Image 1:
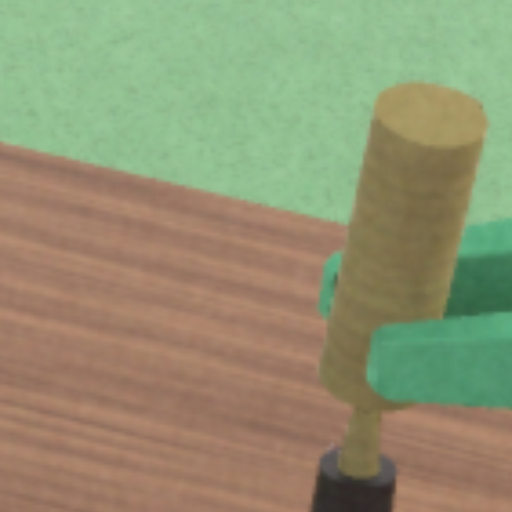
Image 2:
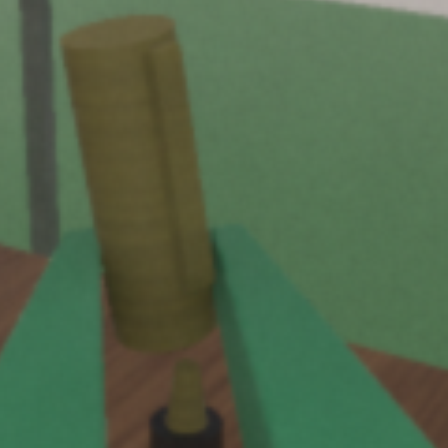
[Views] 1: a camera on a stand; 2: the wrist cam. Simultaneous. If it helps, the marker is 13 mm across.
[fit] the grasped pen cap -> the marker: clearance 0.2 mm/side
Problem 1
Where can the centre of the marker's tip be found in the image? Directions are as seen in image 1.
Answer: (367, 405)
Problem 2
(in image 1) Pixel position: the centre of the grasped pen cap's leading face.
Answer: (371, 380)
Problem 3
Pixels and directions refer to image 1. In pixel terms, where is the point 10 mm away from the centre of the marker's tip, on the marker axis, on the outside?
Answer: (376, 346)
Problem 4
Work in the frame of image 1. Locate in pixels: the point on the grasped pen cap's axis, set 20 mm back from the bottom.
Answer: (396, 269)
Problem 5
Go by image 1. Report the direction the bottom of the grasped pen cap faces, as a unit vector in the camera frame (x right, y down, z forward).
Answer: [-0.16, 0.78, 0.61]
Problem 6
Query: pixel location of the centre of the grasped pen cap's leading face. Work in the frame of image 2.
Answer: (166, 326)
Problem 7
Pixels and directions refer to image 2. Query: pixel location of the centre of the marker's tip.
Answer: (187, 365)
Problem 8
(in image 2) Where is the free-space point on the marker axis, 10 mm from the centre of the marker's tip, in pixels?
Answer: (187, 308)
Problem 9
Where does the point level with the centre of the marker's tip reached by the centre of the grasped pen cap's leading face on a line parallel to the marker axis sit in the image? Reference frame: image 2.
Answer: (166, 361)
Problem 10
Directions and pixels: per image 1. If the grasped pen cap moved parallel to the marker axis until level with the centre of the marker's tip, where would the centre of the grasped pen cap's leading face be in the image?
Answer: (366, 416)
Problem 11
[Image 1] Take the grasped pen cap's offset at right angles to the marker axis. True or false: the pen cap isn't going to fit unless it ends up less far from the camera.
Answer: False
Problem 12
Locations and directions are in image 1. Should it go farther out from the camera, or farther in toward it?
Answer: Farther out from the camera, 3.4 mm.
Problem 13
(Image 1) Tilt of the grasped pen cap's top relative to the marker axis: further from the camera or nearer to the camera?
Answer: nearer
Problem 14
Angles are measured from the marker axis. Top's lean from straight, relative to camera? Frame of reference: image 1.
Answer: 8° toward the camera.
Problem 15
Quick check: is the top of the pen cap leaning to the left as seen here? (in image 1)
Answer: No.
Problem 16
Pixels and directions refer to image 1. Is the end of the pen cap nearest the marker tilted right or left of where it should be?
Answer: left
